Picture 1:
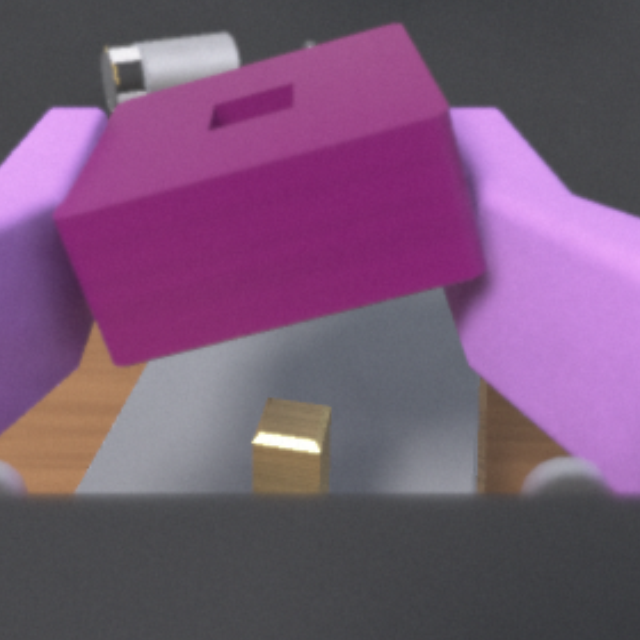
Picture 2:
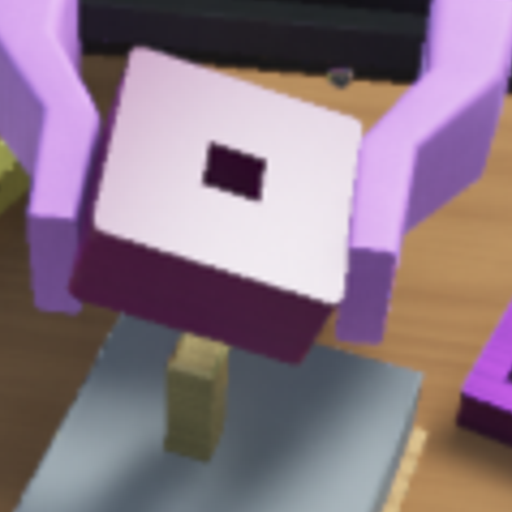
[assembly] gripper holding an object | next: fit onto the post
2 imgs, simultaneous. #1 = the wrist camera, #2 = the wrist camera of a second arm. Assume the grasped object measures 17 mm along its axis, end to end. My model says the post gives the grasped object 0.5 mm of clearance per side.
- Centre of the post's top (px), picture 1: [292, 418]
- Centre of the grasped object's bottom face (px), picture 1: [294, 239]
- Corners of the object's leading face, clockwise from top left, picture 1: [160, 214], [430, 141], [492, 275], [110, 372]
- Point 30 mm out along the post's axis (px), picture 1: [293, 217]
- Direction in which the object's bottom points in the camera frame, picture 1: [0.28, 0.91, 0.31]
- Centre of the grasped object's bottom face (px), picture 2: [201, 241]
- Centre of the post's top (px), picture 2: [197, 353]
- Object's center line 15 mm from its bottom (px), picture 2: [229, 182]
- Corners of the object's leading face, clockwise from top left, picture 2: [105, 119], [325, 190], [301, 369], [64, 297]
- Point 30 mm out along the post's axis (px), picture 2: [202, 228]
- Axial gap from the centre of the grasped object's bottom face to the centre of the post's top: 27.0 mm
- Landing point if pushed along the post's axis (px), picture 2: [197, 352]
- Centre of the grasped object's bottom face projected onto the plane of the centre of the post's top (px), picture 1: [293, 419]
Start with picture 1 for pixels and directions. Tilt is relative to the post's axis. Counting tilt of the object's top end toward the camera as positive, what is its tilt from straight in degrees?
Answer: -4°
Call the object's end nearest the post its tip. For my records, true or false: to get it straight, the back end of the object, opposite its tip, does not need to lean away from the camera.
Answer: True
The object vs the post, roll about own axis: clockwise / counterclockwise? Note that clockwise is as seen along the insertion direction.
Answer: Counterclockwise
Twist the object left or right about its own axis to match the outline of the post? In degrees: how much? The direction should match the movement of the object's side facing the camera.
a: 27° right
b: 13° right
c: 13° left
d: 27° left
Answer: c
